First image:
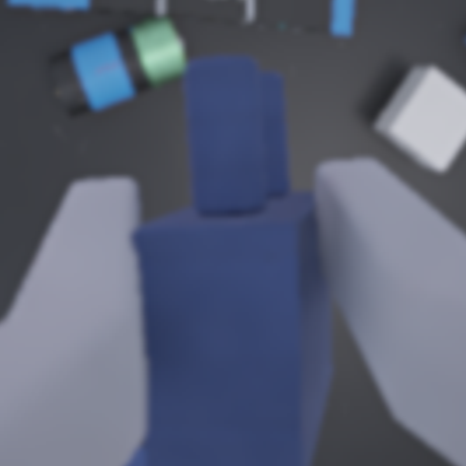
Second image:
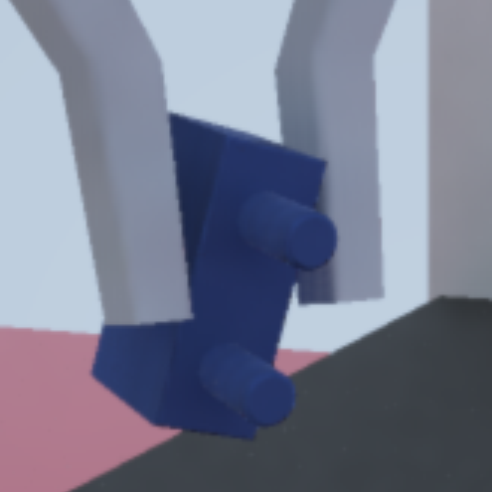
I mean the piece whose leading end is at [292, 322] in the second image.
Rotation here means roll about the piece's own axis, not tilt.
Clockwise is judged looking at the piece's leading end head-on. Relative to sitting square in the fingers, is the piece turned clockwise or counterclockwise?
Clockwise
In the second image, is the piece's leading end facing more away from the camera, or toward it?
Toward
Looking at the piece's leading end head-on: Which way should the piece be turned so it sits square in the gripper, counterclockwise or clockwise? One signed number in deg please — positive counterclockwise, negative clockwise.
16
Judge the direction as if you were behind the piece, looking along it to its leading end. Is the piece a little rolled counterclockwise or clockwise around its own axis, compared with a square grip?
Counterclockwise
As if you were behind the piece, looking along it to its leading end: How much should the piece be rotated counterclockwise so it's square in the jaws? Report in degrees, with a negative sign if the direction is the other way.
-16
